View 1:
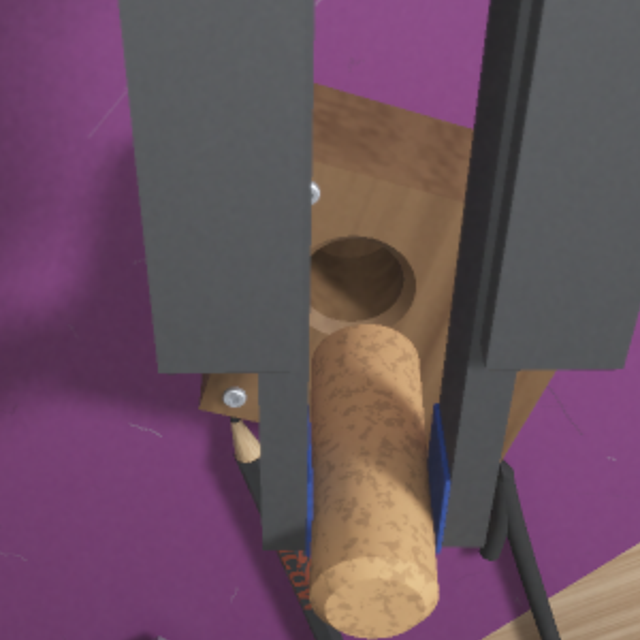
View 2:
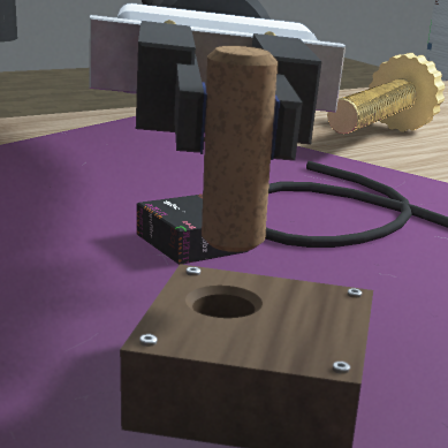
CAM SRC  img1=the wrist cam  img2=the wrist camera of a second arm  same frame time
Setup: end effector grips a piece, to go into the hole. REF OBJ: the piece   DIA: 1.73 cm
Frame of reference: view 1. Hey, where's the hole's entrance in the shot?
[352, 288]
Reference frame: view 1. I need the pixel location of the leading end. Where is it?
[364, 357]
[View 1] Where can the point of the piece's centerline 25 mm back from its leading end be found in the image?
[369, 471]
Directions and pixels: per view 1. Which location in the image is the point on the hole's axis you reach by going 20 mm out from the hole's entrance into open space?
[354, 367]
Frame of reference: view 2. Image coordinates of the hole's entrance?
[224, 301]
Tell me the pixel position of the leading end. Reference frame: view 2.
[233, 242]
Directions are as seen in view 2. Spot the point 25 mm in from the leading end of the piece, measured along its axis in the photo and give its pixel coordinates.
[237, 152]
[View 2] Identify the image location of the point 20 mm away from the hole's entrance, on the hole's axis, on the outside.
[227, 234]
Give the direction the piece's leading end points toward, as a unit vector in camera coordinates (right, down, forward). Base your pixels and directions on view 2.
[-0.09, 0.88, 0.46]
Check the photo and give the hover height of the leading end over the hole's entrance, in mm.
17.6
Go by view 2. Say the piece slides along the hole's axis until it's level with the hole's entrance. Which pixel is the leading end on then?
[230, 301]
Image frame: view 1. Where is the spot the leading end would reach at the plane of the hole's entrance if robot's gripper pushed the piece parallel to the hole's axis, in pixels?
[362, 288]
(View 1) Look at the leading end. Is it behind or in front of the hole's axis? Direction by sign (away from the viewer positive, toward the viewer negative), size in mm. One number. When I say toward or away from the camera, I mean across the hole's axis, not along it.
0.1
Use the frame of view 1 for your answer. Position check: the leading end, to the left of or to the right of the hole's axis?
Right
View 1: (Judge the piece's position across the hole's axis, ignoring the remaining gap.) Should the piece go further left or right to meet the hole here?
left
